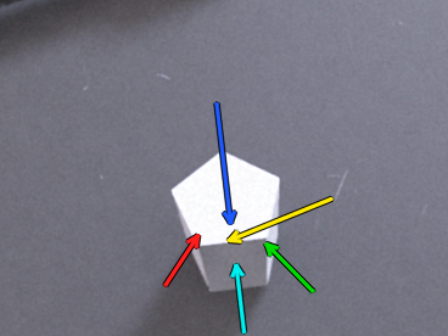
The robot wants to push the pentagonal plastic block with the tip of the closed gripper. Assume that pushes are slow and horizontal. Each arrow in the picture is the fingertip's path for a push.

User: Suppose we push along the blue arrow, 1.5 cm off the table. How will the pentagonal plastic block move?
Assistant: It slides along with almost no turn.
